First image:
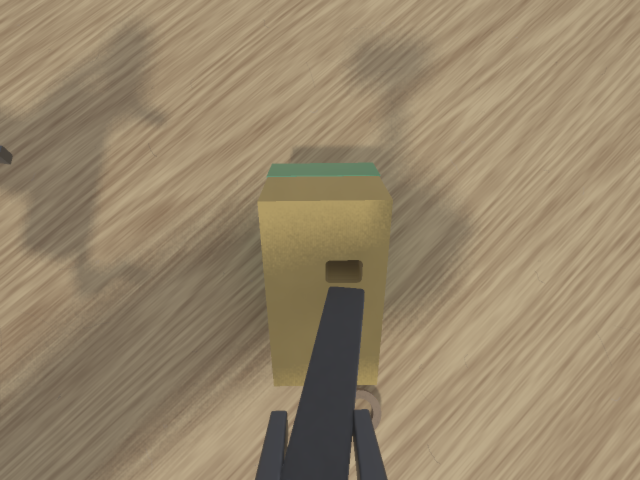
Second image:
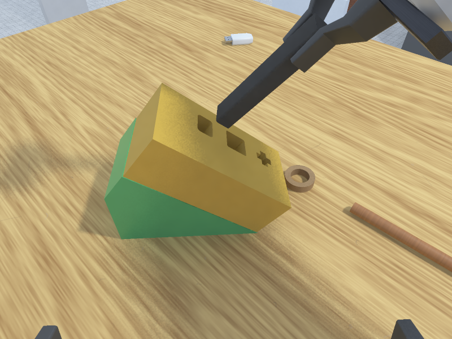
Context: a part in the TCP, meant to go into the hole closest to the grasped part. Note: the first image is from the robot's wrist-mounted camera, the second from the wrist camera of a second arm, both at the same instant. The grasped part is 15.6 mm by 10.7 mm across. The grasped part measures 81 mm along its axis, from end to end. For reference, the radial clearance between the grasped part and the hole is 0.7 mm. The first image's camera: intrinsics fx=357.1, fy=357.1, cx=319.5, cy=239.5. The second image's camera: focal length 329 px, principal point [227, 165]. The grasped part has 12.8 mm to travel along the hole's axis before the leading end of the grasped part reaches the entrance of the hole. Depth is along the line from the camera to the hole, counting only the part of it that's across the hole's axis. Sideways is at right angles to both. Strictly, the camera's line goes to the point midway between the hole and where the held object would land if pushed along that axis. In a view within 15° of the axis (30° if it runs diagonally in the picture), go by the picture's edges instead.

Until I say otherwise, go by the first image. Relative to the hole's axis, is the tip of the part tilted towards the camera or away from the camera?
Away

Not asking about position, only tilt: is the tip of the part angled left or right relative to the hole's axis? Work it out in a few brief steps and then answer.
Tip at [346, 297]
50 mm back along its center line: [330, 390]
If it were straight, that would be at [358, 392]
The difference has a component of 27.9 px left
At about 3.23 px/mm, that's 27.9 / 3.23 = 8.6 mm
Its back end leans asin(8.6 / 50) = 10° that way, so its tip points right
Answer: Right

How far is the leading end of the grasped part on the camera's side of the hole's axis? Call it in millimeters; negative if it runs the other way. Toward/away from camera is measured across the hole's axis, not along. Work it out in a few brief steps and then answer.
The first image: tip at [346, 297], hole at [343, 271]
The second image: tip at [223, 116], hole at [205, 125]
Let g be the gap along the axis, d the offset away from the first image's camera, and s the offset to the right in the first image
s ≈ -0.5 mm
In the first image it looks 11.2 mm out along the axis: 0.52 g + 0.85 d = 11.2
In the second image it looks 12.2 mm out along the axis: 0.86 g + 0.27 d + 0.43 s = 12.2
Solving: g = 12.7 mm, d = 5.4 mm
Answer: -5.4

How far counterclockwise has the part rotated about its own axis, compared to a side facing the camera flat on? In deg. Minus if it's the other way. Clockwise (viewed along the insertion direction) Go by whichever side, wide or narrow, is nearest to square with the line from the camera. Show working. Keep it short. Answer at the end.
Across its tip, its midline runs from [328, 296] to [364, 299]
Square to the camera, that would run from [328, 294] to [364, 301]
So it's rolled about 7° counterclockwise
Answer: 7

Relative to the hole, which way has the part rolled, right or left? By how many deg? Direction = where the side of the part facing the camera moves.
0°

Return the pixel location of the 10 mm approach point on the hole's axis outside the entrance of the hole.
[345, 283]

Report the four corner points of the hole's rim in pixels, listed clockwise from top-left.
[325, 260], [363, 260], [361, 282], [325, 283]

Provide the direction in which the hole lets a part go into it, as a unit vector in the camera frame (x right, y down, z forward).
[-0.01, -0.44, 0.90]

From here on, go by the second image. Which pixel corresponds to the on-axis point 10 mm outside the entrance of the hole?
[214, 115]

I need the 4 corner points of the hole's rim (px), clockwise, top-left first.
[197, 113], [212, 122], [212, 138], [197, 129]

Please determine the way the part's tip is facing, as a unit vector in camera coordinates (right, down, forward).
[-0.61, 0.44, 0.66]

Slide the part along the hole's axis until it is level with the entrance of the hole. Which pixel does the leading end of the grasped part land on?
[211, 129]

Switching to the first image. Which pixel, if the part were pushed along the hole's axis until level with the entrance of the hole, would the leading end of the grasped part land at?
[344, 281]

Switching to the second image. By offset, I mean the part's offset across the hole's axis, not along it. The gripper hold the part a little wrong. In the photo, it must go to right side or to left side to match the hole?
Left side

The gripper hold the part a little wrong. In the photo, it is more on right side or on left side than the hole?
Right side
